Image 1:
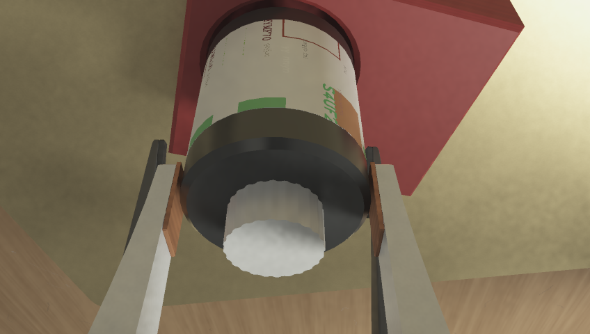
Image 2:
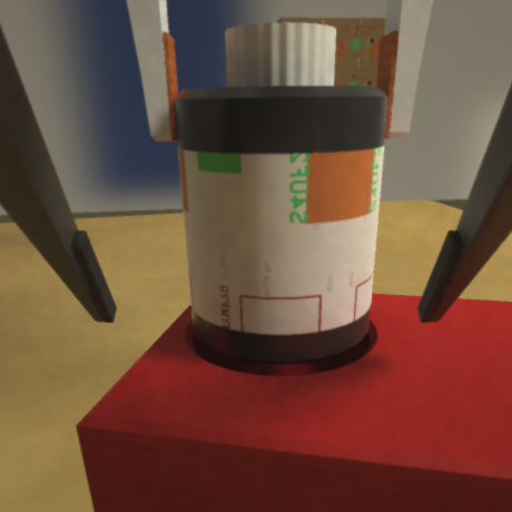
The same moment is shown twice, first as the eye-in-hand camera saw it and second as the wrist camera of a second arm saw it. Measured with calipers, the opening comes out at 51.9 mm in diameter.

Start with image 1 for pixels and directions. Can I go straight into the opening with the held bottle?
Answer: Yes. It's lined up and straight, so guide it straight in.
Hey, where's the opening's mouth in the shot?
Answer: (280, 70)
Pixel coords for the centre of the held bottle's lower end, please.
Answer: (280, 70)
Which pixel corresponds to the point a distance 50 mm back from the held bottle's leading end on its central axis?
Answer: (276, 177)
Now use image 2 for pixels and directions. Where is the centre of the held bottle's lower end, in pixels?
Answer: (280, 326)
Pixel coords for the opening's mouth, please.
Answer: (280, 328)
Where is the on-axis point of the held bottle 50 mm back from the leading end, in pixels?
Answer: (280, 144)
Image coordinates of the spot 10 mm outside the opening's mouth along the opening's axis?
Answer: (280, 296)
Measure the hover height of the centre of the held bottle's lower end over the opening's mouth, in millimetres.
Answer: 0.4 mm
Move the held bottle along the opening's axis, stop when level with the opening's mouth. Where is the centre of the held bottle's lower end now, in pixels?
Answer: (280, 328)
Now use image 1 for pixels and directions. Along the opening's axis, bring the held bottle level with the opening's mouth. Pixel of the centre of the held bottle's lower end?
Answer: (280, 69)
